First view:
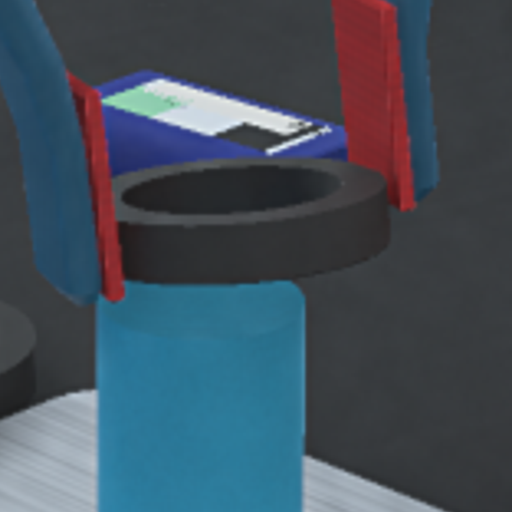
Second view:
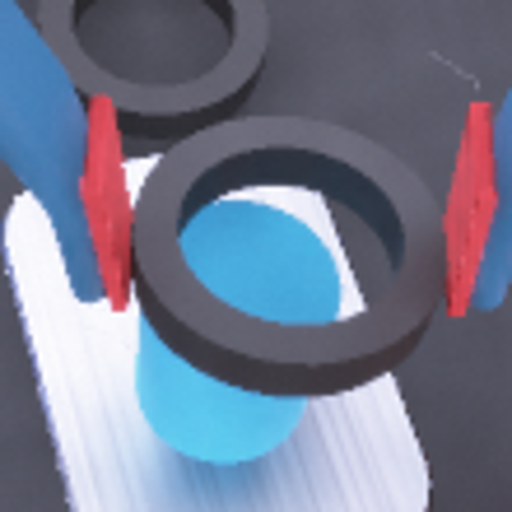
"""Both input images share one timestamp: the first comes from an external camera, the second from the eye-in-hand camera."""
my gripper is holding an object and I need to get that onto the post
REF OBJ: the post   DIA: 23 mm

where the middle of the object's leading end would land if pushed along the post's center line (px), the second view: x=278, y=291
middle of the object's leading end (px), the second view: x=284, y=269
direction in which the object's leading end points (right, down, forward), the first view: [0.09, 0.99, 0.08]
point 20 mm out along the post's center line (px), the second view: x=261, y=192
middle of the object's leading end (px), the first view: x=235, y=248
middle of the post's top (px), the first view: x=200, y=299
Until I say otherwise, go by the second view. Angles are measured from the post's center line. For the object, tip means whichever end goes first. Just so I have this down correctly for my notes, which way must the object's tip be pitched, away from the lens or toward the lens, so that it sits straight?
Away
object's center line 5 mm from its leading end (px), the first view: x=232, y=203
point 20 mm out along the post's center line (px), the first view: x=200, y=126
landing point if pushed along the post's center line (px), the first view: x=235, y=294
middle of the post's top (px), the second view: x=242, y=285
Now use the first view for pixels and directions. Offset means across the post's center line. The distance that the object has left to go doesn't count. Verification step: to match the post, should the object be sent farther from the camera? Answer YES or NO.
NO
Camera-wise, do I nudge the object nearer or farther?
nearer
